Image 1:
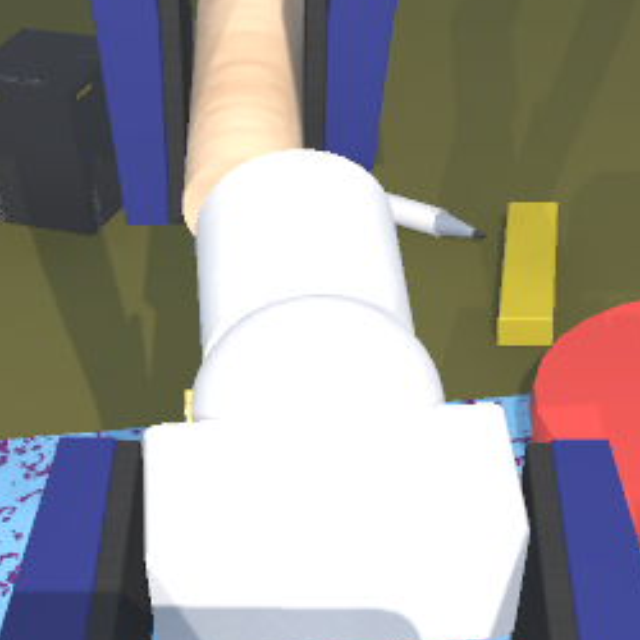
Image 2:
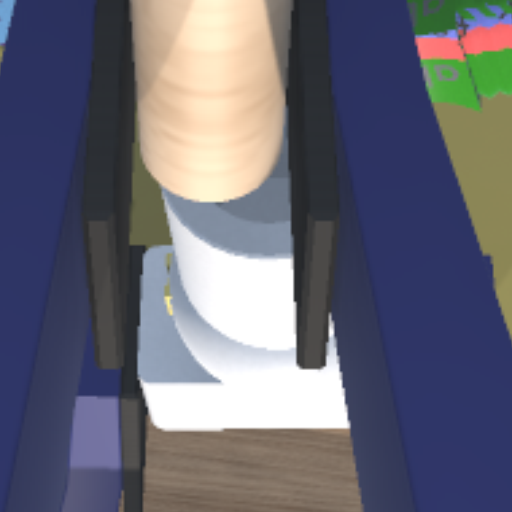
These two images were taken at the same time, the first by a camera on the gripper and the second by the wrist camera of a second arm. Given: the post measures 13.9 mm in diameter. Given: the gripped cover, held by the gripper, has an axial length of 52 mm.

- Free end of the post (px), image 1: (243, 208)
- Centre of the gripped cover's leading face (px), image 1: (294, 231)
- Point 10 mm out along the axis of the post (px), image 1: (241, 265)
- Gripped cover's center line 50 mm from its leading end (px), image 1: (335, 576)
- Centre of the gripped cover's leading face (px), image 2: (270, 154)
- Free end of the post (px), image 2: (210, 138)
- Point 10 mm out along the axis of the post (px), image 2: (210, 189)
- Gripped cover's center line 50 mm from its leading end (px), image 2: (289, 353)
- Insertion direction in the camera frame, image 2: [0.00, -0.60, -0.80]
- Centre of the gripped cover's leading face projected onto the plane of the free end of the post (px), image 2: (271, 136)
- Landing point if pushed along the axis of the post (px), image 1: (294, 211)

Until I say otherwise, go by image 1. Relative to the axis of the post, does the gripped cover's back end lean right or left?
Right

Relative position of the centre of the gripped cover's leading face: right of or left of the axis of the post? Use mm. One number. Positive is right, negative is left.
5.9

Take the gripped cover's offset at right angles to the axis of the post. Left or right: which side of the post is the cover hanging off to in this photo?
right

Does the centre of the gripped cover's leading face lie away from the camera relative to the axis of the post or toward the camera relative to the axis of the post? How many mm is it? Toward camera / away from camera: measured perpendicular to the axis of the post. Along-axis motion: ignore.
Away, 0.2 mm

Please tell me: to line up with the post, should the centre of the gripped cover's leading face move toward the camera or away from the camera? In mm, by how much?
Toward, 0.2 mm

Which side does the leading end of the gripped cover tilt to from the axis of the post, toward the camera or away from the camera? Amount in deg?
Toward, 1°
